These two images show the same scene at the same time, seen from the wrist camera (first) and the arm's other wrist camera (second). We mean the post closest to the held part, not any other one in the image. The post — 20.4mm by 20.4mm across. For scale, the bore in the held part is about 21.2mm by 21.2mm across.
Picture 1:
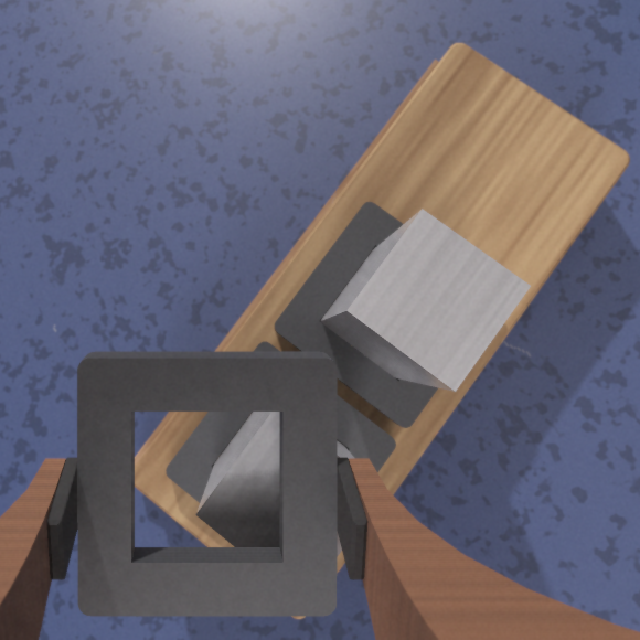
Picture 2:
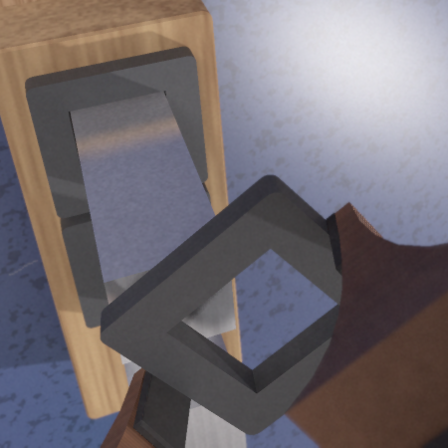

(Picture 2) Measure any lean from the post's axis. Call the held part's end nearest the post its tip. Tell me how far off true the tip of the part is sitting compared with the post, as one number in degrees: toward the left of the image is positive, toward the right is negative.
-8°

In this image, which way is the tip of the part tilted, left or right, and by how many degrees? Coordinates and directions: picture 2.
Right, 8 degrees

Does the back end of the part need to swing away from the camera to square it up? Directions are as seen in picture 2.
Yes

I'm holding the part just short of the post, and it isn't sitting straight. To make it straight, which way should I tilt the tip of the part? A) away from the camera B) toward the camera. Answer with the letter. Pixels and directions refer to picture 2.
B

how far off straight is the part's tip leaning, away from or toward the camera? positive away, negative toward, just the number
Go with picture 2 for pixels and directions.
+7°

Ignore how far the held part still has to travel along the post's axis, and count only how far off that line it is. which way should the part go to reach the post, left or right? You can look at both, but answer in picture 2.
left

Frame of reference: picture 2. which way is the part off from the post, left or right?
right

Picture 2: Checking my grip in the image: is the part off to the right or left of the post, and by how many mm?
Right, 13.0 mm

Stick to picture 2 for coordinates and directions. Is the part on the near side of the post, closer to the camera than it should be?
Yes
